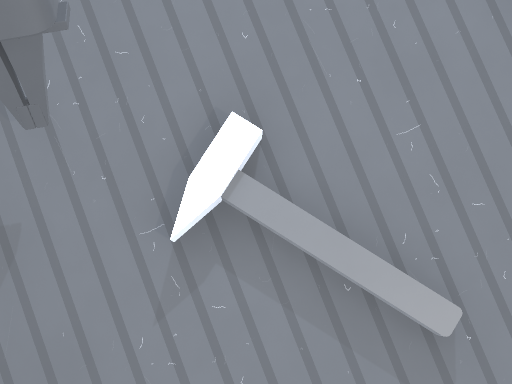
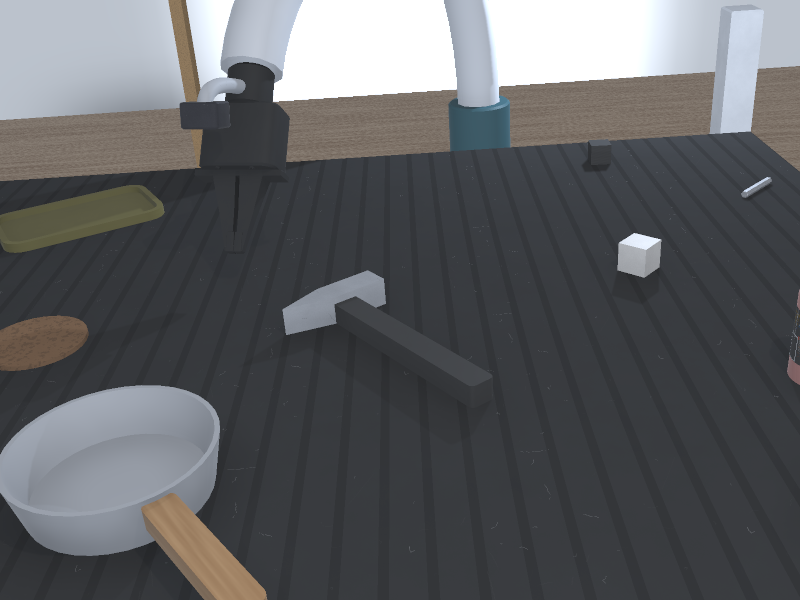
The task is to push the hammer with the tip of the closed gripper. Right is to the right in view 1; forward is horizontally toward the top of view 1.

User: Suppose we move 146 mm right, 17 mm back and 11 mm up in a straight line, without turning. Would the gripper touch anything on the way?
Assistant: No.
